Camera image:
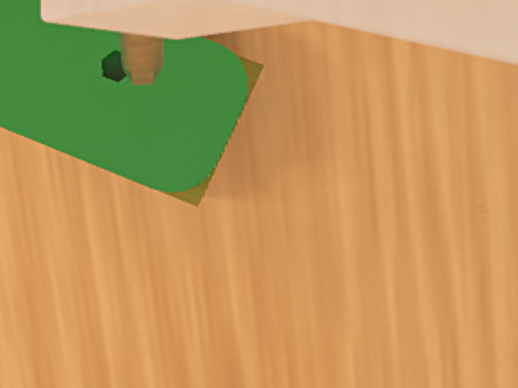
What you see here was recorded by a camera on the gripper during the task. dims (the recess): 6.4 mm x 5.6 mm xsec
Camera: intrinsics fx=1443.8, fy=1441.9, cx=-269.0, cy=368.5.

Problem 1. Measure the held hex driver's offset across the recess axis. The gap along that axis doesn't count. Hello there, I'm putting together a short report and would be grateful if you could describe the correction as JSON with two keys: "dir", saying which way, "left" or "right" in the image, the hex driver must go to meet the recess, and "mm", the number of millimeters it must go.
{"dir": "left", "mm": 8}

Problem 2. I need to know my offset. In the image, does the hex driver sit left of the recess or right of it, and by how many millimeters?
Right of it, 8 mm

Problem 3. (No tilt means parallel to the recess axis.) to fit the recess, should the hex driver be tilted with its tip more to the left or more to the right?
right

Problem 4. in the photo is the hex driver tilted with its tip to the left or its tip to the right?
left

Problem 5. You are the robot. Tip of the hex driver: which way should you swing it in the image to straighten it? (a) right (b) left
a

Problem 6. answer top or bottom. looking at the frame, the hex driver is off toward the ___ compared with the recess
bottom

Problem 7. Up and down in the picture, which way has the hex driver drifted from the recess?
Down

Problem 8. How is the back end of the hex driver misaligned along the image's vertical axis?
Tilted up
